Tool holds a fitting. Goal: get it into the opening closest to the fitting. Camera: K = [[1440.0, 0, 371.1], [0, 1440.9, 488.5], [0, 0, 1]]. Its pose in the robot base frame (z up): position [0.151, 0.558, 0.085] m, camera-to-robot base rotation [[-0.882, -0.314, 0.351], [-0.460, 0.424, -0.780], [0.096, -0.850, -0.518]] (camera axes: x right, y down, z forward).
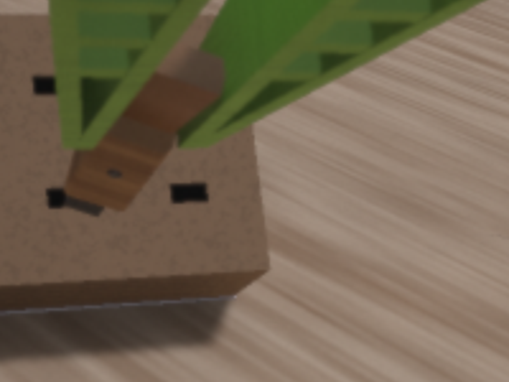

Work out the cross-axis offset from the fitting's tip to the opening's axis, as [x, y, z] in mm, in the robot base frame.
[1.4, -1.3, 2.7]
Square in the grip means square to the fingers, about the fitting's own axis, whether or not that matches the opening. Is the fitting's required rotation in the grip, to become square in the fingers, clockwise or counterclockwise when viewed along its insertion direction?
Counterclockwise
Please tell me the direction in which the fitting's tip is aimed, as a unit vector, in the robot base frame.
[0.62, -0.54, -0.57]
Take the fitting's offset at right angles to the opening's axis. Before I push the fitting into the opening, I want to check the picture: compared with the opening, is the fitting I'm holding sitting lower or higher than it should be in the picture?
lower
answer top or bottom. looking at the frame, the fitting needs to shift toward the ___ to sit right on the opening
top
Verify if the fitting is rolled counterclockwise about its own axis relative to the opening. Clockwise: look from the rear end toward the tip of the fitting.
no
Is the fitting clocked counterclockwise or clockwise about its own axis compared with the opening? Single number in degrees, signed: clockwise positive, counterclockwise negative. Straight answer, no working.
21
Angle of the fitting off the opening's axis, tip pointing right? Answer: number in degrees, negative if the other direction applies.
0
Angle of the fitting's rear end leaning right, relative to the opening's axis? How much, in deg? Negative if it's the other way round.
0
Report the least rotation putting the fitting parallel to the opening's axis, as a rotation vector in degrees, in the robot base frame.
[0, 0, 0]
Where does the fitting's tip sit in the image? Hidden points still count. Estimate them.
(82, 204)
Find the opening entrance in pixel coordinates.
(66, 197)
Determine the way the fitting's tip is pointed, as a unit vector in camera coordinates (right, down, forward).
[-0.35, 0.06, 0.93]
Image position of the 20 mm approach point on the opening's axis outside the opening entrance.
(93, 151)
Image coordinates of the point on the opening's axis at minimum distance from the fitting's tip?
(79, 176)
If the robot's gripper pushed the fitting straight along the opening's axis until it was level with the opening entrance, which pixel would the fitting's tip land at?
(69, 224)
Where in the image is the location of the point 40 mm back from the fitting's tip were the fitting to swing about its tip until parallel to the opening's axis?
(152, 96)
